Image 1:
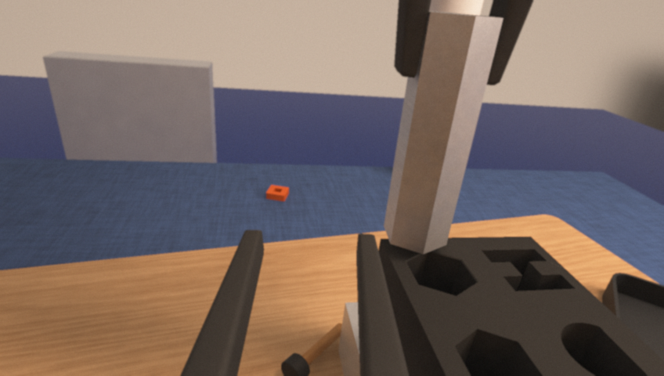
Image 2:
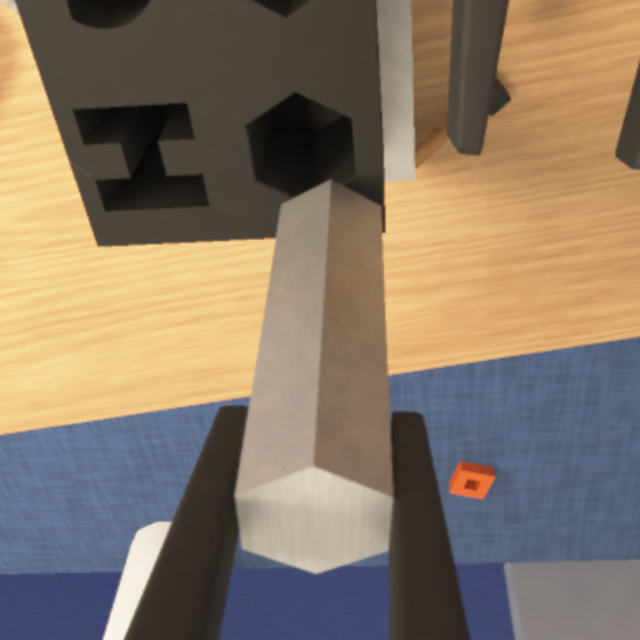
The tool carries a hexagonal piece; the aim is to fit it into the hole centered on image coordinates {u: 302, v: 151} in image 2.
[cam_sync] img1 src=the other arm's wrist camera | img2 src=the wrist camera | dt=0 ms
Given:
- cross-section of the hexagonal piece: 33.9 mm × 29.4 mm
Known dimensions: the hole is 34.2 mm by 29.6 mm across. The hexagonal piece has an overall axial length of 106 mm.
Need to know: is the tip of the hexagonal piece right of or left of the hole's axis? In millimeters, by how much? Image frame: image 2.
right, 11.2 mm

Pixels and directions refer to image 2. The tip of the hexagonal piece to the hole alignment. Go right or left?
left

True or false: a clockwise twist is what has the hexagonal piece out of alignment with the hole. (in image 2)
True

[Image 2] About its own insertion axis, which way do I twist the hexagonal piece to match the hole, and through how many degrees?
Counterclockwise, through 5 degrees.

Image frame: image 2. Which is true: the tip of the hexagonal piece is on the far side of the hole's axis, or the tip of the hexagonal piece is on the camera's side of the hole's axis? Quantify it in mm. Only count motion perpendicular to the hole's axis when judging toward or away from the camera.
far side, 21.4 mm

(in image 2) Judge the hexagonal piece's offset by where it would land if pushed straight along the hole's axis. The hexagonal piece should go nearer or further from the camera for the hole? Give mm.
Nearer, 21.4 mm.

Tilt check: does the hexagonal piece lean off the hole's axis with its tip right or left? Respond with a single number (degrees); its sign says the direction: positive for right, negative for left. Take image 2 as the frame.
-1
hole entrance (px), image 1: [440, 271]
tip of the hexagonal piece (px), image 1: [414, 235]
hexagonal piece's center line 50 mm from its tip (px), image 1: [432, 145]
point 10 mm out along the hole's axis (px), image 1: [445, 254]
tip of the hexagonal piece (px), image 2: [331, 230]
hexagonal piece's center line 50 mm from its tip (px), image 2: [325, 336]
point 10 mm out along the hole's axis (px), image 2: [300, 167]
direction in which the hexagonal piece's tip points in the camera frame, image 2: [0.00, -0.65, 0.76]
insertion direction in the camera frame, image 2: [0.01, -0.64, 0.77]
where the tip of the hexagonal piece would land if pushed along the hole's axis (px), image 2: [332, 220]
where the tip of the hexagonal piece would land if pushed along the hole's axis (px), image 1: [412, 243]
